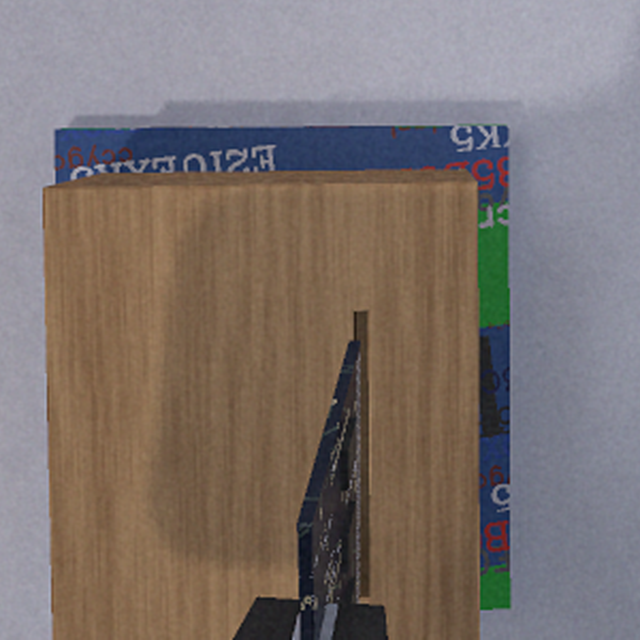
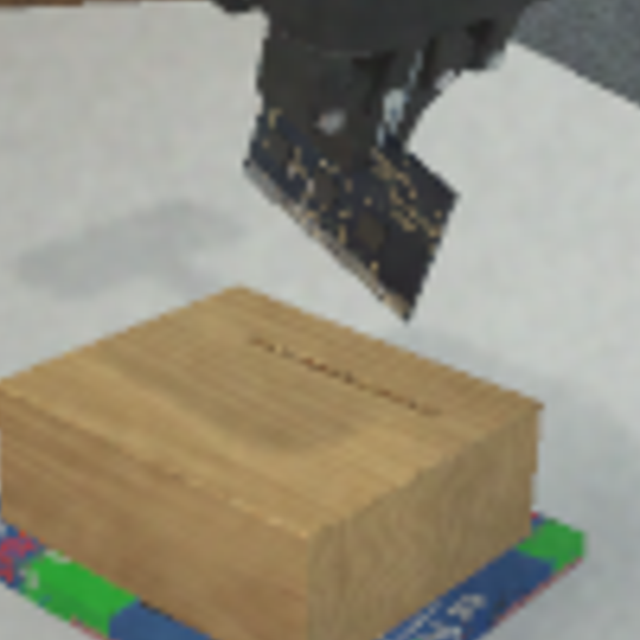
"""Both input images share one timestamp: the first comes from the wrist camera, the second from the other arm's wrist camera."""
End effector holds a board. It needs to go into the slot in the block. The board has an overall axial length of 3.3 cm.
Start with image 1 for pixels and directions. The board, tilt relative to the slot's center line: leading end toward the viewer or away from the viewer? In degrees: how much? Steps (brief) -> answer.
Leading end at (355, 481)
20 mm back along its center line: (329, 595)
If it were straight, that would be at (346, 544)
The difference has a component of 57.9 px away from the viewer
At about 7.82 px/mm, that's 57.9 / 7.82 = 7.4 mm
Its tail end leans asin(7.4 / 20) = 22° that way, so its leading end points toward the viewer
=> Toward, 22 degrees
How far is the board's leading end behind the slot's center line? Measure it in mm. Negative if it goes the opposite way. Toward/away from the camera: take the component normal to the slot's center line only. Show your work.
Image 1: leading end at (355, 481), slot at (362, 456)
Image 2: leading end at (322, 245), slot at (339, 375)
Let g be the gap along the axis, d the offset away from image 1's camera, and s the offset to the right in image 1
s ≈ -0.7 mm
In image 1 it looks 3.6 mm out along the axis: 0.35 g + 0.93 d = 3.6
In image 2 it looks 25.5 mm out along the axis: 0.9 g - 0.31 d + 0.3 s = 25.5
Solving: g = 26.5 mm, d = -6.1 mm
=> -6.1
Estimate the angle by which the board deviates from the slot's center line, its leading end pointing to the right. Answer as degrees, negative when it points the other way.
4
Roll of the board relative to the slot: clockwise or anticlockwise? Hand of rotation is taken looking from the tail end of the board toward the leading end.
Clockwise
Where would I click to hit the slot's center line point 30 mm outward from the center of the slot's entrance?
(353, 534)
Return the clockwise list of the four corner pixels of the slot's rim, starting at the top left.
(354, 311), (367, 311), (370, 598), (356, 598)
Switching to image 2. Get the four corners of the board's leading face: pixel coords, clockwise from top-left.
(242, 175), (248, 173), (408, 319), (403, 322)
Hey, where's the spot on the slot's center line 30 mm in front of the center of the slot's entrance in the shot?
(347, 237)
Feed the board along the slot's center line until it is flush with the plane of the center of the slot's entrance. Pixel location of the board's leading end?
(316, 365)
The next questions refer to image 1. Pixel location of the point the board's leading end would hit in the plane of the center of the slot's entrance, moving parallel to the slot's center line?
(362, 420)
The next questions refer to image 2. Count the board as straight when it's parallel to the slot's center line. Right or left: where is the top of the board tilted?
right
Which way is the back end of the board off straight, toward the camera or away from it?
Toward the camera, by 19°.
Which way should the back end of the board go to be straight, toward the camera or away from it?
Away from the camera, by 19°.
